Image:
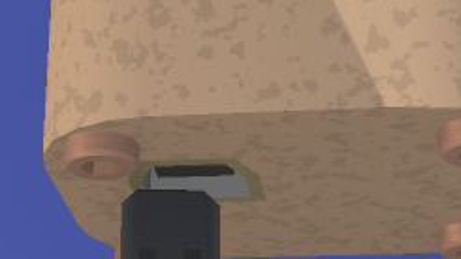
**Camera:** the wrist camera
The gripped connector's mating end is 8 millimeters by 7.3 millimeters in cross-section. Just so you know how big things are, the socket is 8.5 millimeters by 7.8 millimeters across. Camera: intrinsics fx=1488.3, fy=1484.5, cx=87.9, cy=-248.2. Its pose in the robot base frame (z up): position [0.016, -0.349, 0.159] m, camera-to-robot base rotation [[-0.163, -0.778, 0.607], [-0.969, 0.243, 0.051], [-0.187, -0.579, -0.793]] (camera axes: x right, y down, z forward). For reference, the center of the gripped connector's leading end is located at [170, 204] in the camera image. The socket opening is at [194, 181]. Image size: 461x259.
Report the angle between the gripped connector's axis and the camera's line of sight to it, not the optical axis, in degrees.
71

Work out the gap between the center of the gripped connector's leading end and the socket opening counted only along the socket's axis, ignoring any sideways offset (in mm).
1.8

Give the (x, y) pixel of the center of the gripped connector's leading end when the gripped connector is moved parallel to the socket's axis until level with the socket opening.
[170, 182]

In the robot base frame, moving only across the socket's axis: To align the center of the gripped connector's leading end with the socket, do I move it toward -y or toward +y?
-y

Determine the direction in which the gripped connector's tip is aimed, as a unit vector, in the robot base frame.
[0.98, -0.20, 0.00]

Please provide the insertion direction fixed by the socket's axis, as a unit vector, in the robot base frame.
[0.98, -0.20, 0.00]

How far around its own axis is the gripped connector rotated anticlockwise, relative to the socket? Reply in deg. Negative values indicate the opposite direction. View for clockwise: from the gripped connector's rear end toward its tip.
-8

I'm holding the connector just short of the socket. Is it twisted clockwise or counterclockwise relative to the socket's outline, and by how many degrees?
Clockwise, 8 degrees.

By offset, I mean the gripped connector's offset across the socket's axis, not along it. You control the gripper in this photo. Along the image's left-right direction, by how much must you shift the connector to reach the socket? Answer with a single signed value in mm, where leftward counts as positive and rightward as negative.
-2.0 mm

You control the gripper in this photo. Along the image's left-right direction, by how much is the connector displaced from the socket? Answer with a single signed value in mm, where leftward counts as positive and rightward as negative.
+2.0 mm

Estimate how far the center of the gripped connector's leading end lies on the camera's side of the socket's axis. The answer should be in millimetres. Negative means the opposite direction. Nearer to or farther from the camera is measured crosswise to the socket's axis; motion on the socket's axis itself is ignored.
-0.4
